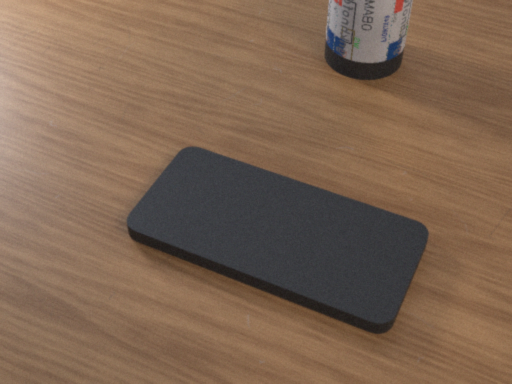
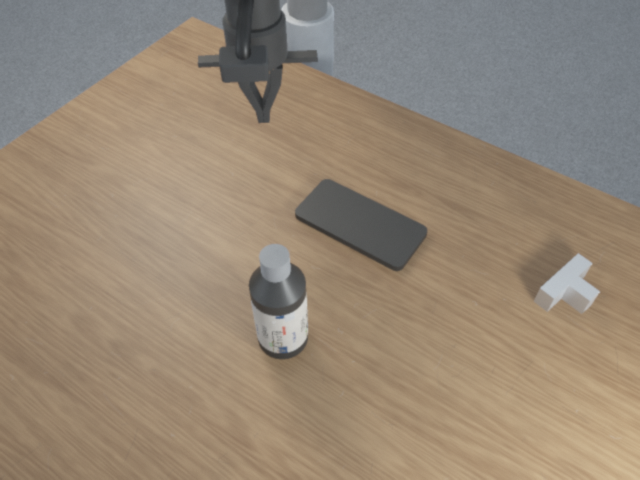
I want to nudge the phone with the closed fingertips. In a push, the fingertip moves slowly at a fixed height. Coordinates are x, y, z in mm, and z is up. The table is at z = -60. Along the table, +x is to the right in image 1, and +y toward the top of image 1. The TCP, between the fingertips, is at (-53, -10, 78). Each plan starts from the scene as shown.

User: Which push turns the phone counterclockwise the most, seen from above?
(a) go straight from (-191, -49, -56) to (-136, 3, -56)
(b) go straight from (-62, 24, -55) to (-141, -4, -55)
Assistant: (a)

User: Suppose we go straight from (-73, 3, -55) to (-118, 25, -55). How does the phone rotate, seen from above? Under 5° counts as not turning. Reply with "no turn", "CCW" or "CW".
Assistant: CCW

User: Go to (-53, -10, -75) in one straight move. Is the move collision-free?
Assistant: No
